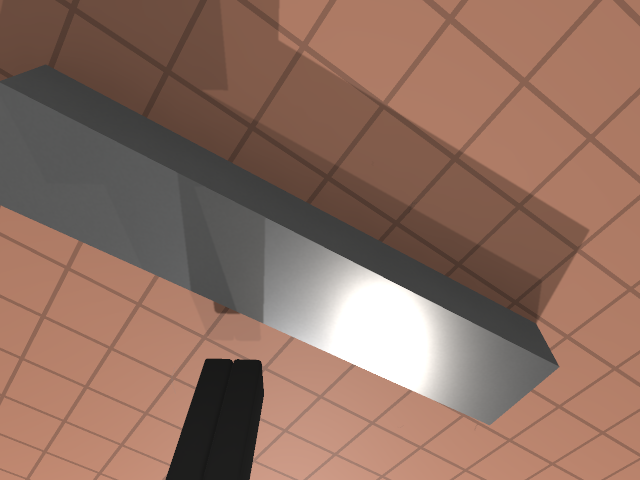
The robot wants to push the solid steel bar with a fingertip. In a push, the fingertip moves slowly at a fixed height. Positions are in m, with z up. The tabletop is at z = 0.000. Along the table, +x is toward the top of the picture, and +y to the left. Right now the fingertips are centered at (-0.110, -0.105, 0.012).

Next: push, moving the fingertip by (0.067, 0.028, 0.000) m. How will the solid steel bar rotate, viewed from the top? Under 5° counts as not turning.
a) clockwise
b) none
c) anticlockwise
a

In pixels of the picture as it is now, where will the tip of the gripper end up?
(76, 155)

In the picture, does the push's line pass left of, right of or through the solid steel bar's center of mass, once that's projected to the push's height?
Left of it

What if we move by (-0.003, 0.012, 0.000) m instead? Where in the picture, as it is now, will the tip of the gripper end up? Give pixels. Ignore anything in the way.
(196, 384)
